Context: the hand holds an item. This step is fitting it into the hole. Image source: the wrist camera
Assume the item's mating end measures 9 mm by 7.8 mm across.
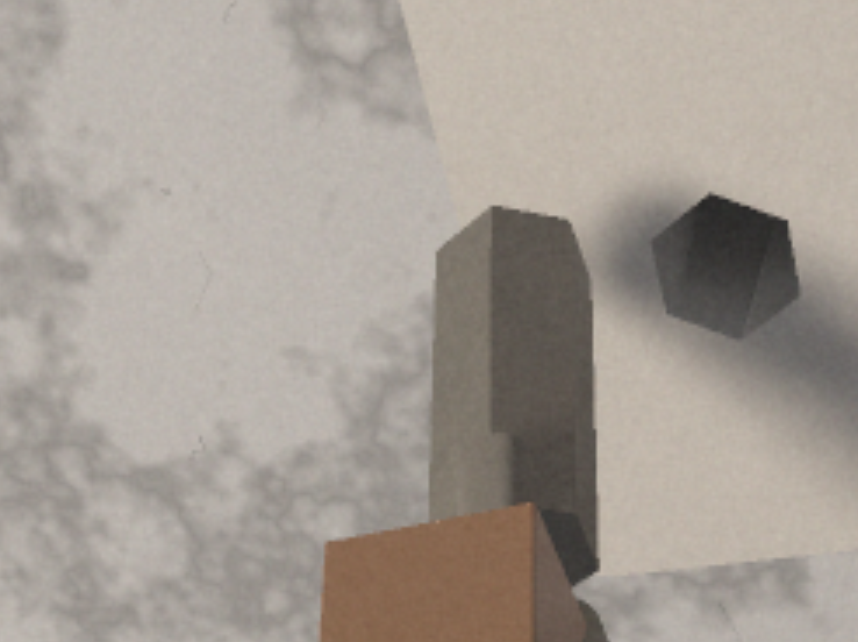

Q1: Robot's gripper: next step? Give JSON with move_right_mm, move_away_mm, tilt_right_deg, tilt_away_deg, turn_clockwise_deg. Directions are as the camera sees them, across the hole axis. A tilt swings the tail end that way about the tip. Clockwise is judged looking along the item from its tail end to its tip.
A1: {"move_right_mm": 11.5, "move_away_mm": -0.4, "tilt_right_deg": -16, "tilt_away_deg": -15, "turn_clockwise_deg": 0}

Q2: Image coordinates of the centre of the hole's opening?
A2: (725, 268)

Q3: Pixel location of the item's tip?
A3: (514, 261)

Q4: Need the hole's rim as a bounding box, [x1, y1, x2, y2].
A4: [652, 196, 799, 337]

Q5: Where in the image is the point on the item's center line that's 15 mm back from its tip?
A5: (514, 459)

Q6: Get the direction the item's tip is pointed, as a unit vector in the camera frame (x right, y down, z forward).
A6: [0.00, -0.81, 0.59]

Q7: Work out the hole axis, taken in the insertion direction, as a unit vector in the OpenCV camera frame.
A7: [0.20, -0.56, 0.80]

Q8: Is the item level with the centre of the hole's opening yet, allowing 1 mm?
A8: no

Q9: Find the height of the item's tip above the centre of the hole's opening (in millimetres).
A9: 8.5

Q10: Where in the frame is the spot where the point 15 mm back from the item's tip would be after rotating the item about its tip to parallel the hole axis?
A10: (456, 380)

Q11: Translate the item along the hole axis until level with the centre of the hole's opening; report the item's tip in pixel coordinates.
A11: (542, 202)
